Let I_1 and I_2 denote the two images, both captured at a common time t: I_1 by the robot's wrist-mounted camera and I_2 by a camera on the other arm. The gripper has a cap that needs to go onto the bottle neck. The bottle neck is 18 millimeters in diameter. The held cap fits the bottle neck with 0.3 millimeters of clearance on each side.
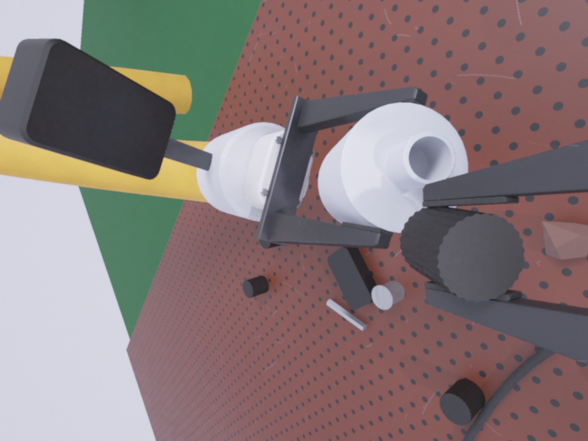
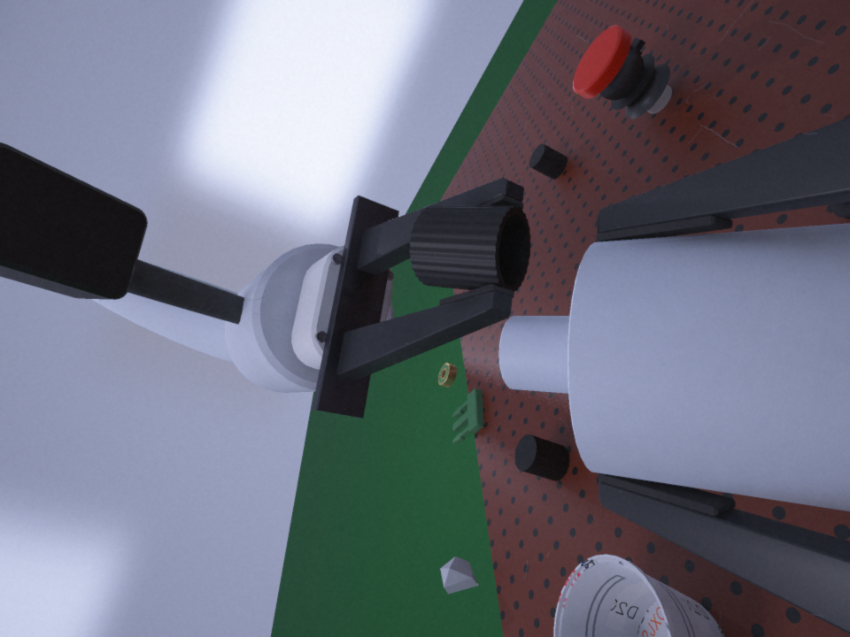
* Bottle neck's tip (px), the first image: [430, 158]
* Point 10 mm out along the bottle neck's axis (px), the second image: [476, 350]
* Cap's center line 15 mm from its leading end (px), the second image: [463, 247]
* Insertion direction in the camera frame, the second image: [0.85, -0.01, -0.53]
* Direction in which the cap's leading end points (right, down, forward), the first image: [-0.06, -0.10, 0.99]
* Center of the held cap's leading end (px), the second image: [514, 250]
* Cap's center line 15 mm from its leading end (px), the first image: [459, 249]
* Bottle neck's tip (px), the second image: [512, 352]
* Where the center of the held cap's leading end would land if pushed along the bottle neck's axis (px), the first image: [430, 240]

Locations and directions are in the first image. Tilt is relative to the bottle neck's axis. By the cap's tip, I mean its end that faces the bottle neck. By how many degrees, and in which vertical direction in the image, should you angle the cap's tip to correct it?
7° down

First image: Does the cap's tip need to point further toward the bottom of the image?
Yes
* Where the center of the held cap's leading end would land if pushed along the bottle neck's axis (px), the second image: [522, 249]
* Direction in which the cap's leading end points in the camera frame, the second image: [0.83, 0.11, -0.55]
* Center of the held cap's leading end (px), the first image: [434, 240]
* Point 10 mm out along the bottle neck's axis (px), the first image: [445, 152]

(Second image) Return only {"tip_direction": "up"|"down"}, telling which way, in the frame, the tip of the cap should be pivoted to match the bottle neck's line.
{"tip_direction": "up"}

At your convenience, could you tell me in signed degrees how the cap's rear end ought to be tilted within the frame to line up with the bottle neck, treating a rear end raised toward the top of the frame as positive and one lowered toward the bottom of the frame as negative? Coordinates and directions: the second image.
-7°
